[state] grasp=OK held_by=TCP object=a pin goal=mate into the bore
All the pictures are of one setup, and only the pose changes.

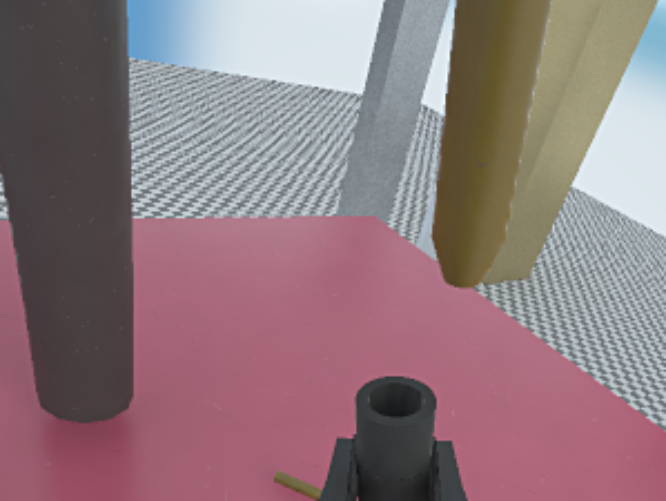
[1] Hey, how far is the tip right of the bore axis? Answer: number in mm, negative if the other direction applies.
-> 8.5
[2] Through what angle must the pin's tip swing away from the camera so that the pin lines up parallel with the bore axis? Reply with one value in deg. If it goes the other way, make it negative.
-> -3
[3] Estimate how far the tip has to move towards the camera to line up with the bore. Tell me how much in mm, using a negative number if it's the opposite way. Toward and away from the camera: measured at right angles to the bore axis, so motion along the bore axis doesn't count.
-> -5.3
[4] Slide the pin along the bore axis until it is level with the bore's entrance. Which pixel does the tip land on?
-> (445, 423)

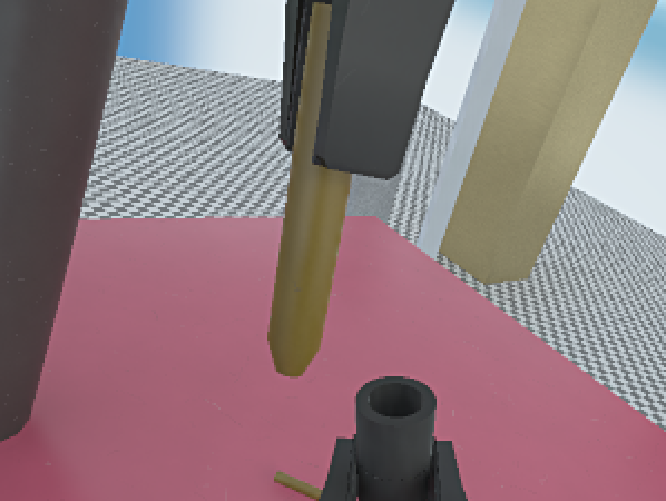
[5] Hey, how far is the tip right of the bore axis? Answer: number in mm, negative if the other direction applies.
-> -18.3
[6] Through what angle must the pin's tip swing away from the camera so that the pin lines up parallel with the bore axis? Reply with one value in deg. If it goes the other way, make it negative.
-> 11
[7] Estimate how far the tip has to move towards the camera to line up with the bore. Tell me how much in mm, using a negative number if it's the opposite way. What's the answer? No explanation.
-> 8.4
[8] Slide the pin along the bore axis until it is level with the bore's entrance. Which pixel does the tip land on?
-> (289, 374)
